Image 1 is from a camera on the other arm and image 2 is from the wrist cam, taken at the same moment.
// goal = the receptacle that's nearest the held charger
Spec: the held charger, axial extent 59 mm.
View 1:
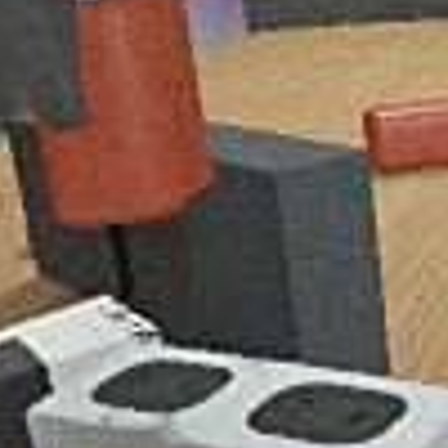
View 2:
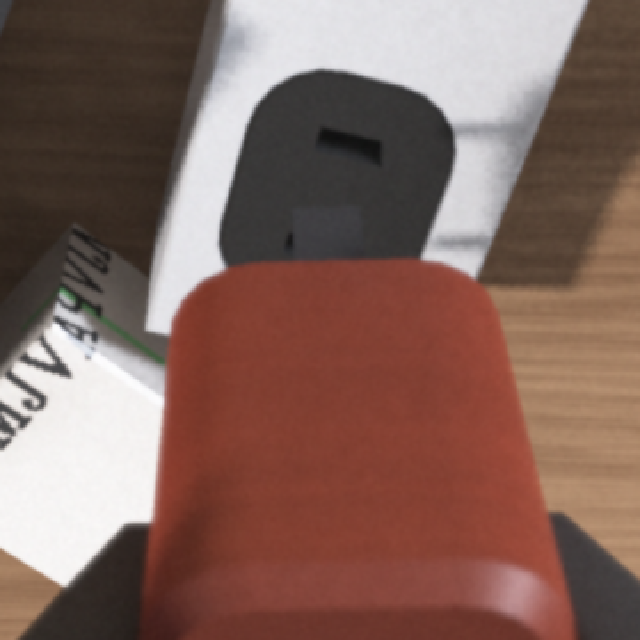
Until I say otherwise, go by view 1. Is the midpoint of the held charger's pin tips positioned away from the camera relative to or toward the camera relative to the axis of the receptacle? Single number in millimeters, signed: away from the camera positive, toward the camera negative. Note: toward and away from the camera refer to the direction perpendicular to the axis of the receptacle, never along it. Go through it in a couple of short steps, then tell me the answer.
View 1: tip at [155, 297], receptacle at [161, 384]
View 2: tip at [326, 271], receptacle at [335, 200]
Let g be the gap along the axis, d the offset away from view 1's camera, and s the offset to the right in view 1
s ≈ 2.2 mm
In view 1 it looks 16.9 mm out along the axis: 0.92 g + 0.4 d = 16.9
In view 2 it looks -1.5 mm across the axis (right is positive): -0.93 d - 0.37 s = -1.5
Solving: g = 18.0 mm, d = 0.7 mm
Answer: 0.7
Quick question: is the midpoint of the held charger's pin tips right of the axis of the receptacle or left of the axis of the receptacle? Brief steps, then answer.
Tip at [155, 297], receptacle at [161, 384]
Gap along the axis ≈ 18.1 mm
Pushed straight in, it lands at [171, 380]
Its miss has a component of 10.8 px right
Scale that way ≈ 4.98 px/mm
Offset = 10.8 / 4.98 = 2.2 mm
Answer: right
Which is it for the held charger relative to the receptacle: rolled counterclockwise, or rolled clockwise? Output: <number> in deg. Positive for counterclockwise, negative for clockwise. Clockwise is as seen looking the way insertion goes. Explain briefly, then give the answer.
Across its tip, its midline runs from [122, 299] to [188, 296]
Matched to the receptacle, that would run from [128, 295] to [183, 299]
So it's rolled about 16° counterclockwise
Answer: 16
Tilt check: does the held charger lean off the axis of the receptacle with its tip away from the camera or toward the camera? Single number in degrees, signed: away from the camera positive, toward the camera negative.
-1
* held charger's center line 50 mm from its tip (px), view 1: [107, 45]
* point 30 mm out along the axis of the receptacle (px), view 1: [133, 243]
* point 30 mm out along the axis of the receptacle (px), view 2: [350, 351]
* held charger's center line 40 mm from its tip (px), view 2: [344, 541]
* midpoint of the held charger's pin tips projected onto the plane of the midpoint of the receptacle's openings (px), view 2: [319, 187]
